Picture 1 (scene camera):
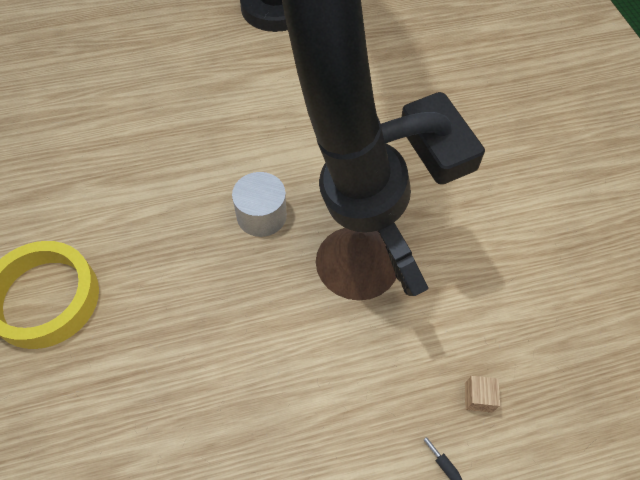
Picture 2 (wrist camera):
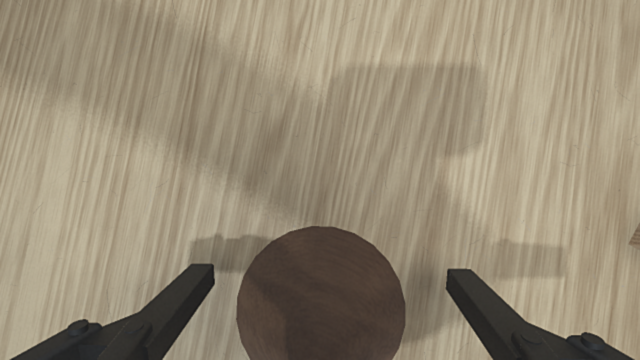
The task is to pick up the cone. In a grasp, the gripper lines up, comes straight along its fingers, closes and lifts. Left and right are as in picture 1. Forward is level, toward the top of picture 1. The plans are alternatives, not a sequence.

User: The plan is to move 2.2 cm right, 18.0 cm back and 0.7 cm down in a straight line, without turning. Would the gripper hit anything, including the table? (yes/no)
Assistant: yes

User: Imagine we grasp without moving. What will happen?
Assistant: A finger catches its edge, and pushes it aside.

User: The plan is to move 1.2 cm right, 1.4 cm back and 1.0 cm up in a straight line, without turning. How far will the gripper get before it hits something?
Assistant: All the way
